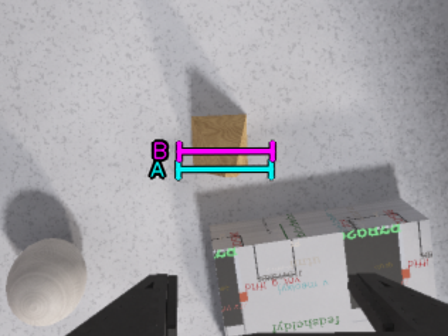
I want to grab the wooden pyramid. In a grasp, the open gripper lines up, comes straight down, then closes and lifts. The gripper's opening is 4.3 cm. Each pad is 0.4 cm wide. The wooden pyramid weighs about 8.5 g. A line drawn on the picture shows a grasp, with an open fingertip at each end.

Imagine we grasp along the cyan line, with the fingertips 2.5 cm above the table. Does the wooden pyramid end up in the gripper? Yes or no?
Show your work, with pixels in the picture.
Open fingertips: (178, 169) and (271, 169)
Way in: clear.
The fingers overlap it by 1.5 cm from their tips.
Width at the pads: 1.3 cm
Once gripped, the pads press on it about 15° from head-on.
Weight: about 8.5 g
Center of mass: (222, 149), 0.5 cm horizontally from the middle of where it's gripped
The pads can hold that.
Answer: Yes
